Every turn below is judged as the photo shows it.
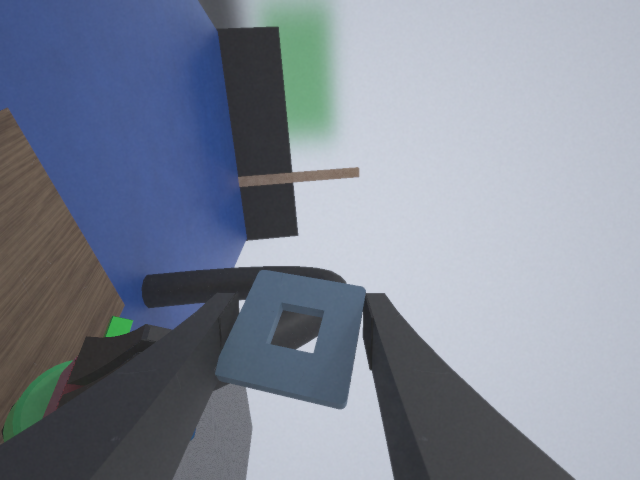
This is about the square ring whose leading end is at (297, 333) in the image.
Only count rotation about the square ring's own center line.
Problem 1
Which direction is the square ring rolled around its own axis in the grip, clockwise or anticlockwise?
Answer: clockwise
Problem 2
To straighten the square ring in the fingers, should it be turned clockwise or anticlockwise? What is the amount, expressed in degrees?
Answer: 12.9 degrees anticlockwise
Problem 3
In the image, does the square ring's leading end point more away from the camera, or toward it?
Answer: away
